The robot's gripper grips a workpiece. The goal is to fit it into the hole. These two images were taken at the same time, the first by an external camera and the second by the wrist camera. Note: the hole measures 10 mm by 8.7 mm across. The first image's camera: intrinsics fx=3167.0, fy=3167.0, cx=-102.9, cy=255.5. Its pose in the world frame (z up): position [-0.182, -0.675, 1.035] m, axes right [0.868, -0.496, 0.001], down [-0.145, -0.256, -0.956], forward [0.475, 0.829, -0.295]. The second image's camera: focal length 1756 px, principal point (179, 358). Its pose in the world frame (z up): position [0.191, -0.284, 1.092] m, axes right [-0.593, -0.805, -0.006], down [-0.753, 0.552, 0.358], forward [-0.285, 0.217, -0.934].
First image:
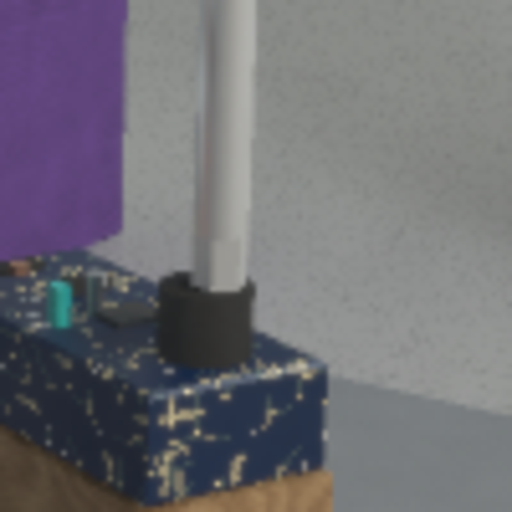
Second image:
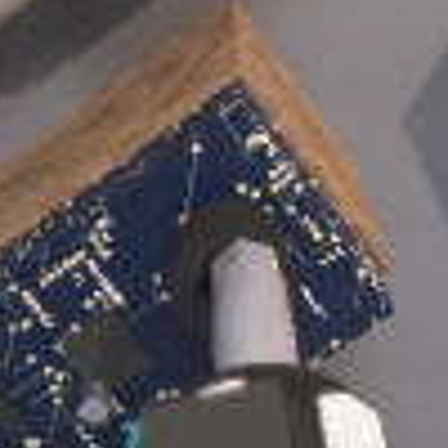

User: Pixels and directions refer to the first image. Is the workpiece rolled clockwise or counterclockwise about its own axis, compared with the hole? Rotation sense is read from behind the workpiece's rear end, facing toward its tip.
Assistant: Clockwise
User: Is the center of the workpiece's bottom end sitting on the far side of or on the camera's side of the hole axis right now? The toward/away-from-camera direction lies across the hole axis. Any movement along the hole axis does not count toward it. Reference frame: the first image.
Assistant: Camera's side
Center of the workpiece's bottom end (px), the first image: (218, 287)
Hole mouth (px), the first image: (206, 284)
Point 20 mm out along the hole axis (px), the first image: (209, 174)
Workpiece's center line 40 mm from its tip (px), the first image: (226, 63)
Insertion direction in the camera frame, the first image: [0.00, 0.96, 0.29]
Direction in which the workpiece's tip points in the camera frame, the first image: [0.00, 0.96, 0.29]
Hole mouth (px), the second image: (232, 285)
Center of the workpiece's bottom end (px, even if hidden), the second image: (247, 270)
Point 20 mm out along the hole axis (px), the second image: (236, 337)
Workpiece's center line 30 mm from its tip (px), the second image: (254, 349)
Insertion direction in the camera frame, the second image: [0.01, -0.36, 0.93]
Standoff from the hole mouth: 0.1 mm
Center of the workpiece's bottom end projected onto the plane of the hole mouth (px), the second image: (246, 270)
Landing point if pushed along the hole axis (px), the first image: (218, 288)
